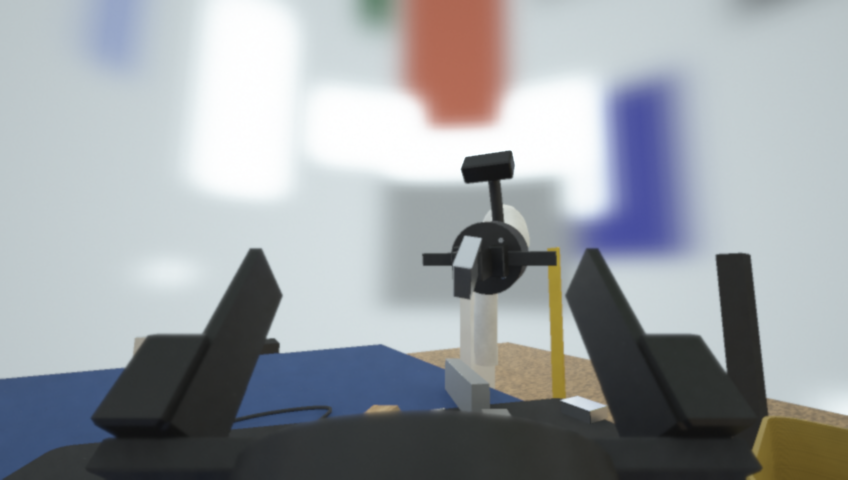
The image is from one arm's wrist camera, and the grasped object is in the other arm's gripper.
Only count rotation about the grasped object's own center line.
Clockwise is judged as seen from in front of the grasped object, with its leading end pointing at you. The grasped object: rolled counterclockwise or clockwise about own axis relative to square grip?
clockwise

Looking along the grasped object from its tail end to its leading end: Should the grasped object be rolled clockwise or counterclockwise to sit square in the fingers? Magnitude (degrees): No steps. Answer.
clockwise, 13°
